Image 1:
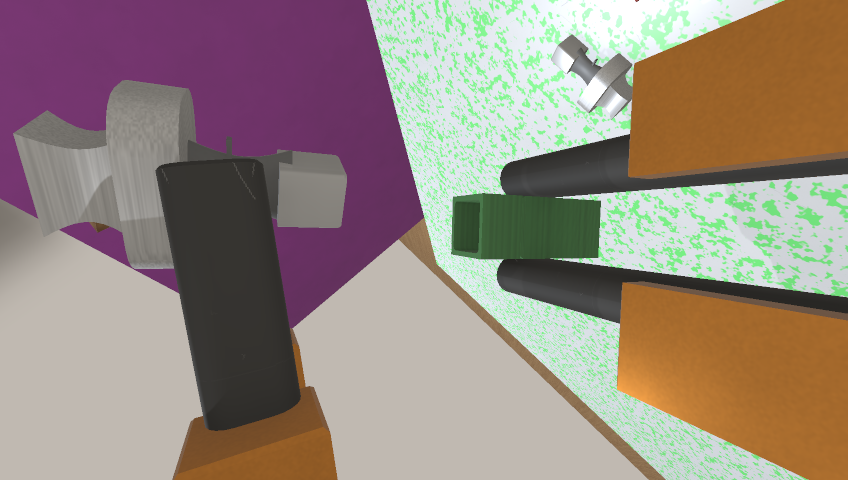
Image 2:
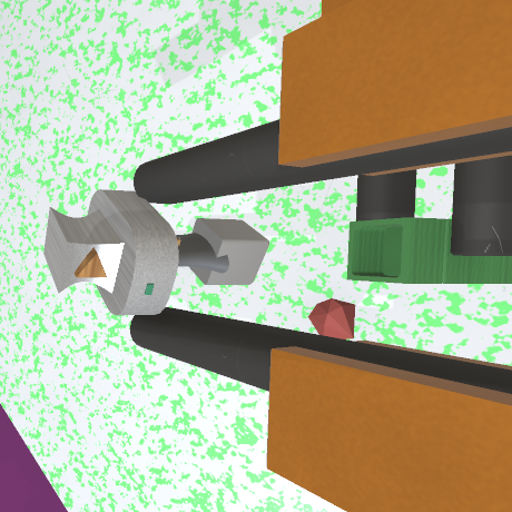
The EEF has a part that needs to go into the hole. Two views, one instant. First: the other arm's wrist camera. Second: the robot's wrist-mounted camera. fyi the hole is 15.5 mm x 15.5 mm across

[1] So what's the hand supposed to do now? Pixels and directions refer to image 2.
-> Roll the part 29° counterclockwise, as seen from its tail end. Move the part 1.0 mm up in the image and 8.3 mm closer to the camera. Then push it straight in.
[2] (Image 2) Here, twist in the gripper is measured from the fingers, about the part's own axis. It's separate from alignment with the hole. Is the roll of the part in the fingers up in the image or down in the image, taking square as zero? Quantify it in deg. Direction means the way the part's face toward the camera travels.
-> down, 29°
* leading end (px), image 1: [339, 191]
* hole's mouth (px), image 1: [466, 226]
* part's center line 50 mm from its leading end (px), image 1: [104, 176]
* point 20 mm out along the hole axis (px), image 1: [403, 224]
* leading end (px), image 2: [247, 251]
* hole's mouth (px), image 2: [375, 250]
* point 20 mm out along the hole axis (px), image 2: [320, 249]
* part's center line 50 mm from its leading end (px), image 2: [88, 248]
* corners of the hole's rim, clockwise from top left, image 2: [353, 226], [403, 223], [400, 277], [351, 275]
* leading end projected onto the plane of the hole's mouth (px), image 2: [350, 253]
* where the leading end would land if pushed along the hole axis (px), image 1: [465, 198]
